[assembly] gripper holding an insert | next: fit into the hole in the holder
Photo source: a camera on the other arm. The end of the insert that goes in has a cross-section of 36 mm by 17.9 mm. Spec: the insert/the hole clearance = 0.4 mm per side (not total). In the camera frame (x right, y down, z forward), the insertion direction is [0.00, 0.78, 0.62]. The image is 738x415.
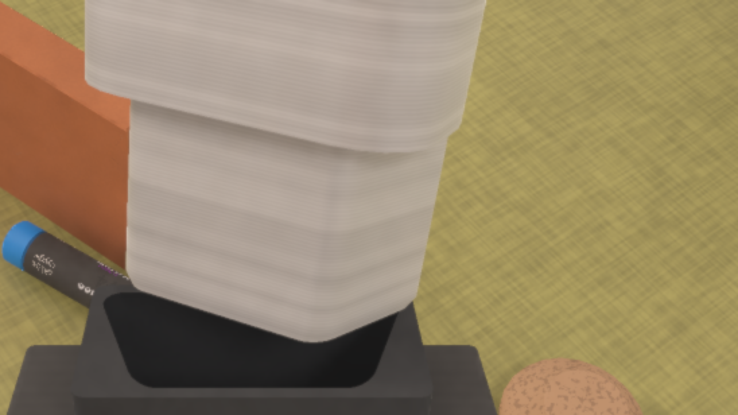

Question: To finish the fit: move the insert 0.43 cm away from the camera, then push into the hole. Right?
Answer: No. That move goes the wrong way. Swing the insert's back end 5 deg left and 9 deg towards the camera, pivoting on its leading end. Roll it 27 deg counterclockwise, as seen from its back end. Shift the insert 0.43 cm towards the camera. Then slide it straight in.

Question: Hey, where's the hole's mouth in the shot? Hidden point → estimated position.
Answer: (252, 337)

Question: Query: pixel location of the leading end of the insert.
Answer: (251, 288)

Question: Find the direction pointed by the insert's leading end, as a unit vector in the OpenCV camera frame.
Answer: [-0.09, 0.86, 0.50]

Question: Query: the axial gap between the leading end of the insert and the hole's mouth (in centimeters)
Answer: 0.40 cm

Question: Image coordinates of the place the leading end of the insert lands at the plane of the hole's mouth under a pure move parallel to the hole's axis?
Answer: (251, 315)
